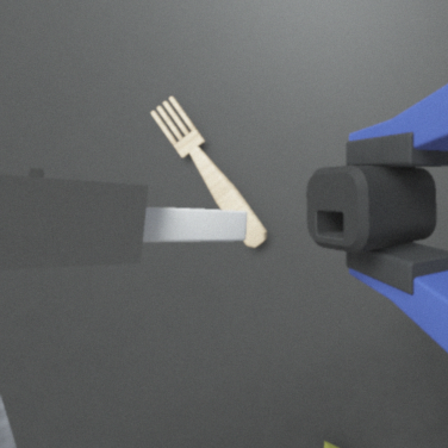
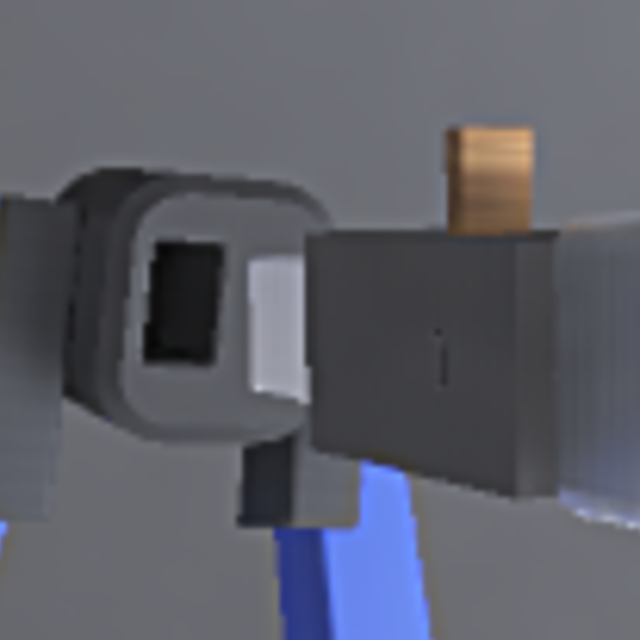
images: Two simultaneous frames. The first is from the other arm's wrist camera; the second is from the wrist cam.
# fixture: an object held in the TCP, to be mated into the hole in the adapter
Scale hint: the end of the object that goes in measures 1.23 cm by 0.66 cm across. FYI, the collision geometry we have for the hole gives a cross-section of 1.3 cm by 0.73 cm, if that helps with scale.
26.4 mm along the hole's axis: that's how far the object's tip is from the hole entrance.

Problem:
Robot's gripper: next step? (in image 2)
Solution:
Swing the object's rear end 3° toward the bottom of the picture and 5° to the near side, pivoting on its tip. Twist it 6° clockwise, as seen from its rear end. Shift the object 0.9 mm toward the bottom of the picture and 1.7 mm to the near side. Then push it straight in.
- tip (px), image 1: [236, 226]
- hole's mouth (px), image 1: [328, 224]
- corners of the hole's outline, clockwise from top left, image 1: [315, 210], [342, 212], [343, 239], [316, 235]
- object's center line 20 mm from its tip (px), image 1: [137, 225]
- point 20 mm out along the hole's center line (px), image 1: [263, 231]
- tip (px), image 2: [283, 322]
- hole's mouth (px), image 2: [183, 302]
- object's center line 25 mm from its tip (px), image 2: [410, 338]
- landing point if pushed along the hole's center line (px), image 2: [201, 299]
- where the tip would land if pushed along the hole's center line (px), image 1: [327, 217]
